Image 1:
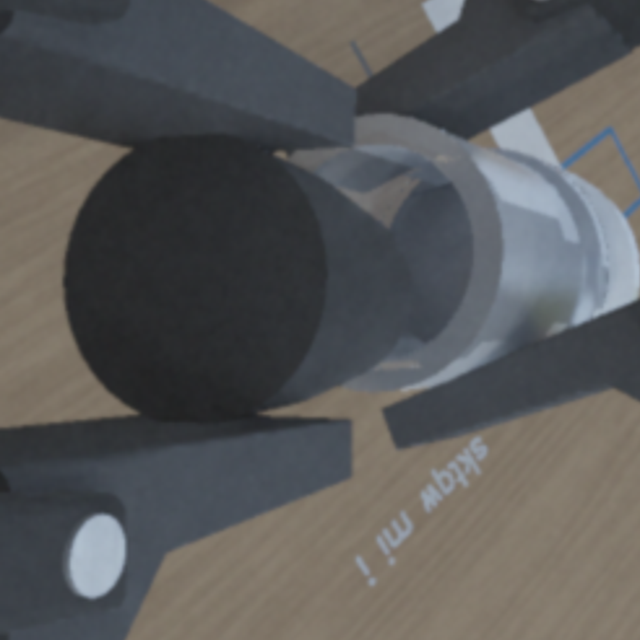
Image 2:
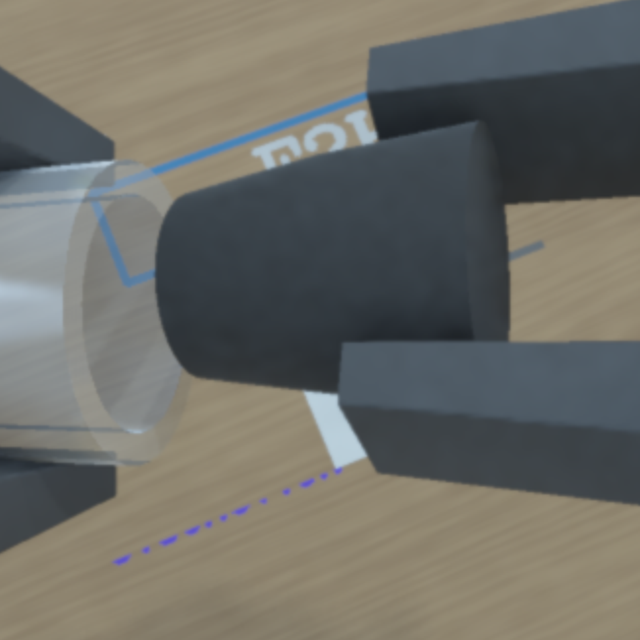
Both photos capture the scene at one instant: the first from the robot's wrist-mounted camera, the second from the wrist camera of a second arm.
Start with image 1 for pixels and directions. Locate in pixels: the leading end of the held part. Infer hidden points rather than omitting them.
(326, 293)
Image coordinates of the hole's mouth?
(371, 253)
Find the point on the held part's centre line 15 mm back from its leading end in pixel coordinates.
(263, 286)
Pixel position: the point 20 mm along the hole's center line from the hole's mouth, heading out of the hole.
(275, 238)
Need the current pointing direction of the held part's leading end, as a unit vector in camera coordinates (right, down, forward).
[0.31, 0.01, 0.95]
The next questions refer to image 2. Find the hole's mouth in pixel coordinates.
(141, 314)
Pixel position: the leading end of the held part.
(201, 286)
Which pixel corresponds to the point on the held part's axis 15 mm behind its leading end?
(341, 274)
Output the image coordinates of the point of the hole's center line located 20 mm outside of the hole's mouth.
(337, 309)
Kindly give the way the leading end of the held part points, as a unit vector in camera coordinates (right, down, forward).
[-0.89, 0.03, 0.45]
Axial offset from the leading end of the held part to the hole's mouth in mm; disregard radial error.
4.8 mm
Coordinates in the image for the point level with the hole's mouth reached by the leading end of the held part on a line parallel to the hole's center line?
(159, 287)
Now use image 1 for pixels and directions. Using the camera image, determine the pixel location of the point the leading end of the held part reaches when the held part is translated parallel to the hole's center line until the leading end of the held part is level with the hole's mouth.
(347, 294)
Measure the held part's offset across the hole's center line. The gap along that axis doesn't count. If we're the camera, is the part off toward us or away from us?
away from us
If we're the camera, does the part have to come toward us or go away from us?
toward us
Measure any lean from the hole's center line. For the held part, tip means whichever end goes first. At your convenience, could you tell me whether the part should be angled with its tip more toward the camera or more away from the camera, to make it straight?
Toward
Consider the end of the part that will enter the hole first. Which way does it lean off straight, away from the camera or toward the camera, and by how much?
Away from the camera, 5.9°
